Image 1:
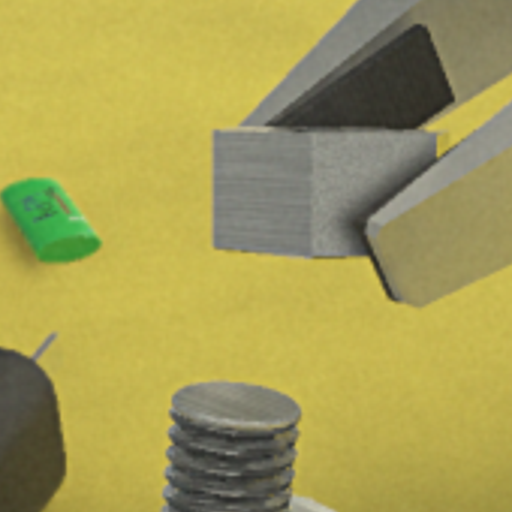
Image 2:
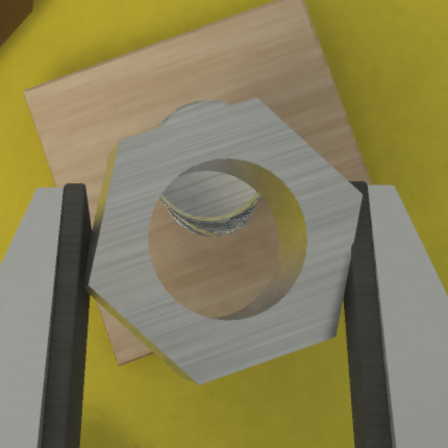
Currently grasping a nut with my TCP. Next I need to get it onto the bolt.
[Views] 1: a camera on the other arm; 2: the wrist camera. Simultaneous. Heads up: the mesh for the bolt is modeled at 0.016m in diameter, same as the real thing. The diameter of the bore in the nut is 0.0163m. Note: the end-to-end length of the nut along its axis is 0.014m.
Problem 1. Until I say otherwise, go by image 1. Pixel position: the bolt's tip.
(236, 400)
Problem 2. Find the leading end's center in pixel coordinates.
(333, 247)
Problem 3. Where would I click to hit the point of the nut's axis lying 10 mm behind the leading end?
(334, 161)
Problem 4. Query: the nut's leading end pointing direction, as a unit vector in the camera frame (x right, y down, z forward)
[-0.02, 0.98, 0.22]
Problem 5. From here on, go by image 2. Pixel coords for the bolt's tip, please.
(208, 159)
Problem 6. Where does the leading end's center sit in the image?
(207, 244)
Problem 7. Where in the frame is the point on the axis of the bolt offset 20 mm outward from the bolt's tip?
(206, 143)
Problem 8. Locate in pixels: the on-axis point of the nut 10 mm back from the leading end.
(222, 240)
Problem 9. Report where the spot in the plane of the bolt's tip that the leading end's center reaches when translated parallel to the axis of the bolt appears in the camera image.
(208, 247)
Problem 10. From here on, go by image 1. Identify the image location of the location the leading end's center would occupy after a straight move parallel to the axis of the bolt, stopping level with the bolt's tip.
(316, 394)
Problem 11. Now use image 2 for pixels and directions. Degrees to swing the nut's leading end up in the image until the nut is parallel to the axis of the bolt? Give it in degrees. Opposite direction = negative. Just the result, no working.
1
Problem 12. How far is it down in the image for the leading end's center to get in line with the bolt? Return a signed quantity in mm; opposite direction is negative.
-11.0
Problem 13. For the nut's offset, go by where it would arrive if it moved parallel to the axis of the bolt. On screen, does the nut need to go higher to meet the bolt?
Yes
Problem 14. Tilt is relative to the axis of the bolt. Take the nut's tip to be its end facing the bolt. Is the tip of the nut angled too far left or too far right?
Too far left
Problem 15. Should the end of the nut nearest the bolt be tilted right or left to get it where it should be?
right
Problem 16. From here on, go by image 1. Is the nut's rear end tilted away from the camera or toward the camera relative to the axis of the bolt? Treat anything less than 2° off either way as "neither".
Away
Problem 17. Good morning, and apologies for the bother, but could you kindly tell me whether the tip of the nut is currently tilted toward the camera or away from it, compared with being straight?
Toward
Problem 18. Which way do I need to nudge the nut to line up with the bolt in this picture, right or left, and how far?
Left, 9.4 mm
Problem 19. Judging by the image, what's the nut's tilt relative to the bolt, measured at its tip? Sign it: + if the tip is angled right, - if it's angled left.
6°
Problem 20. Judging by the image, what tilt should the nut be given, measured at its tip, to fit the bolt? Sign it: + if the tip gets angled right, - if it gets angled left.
-6°
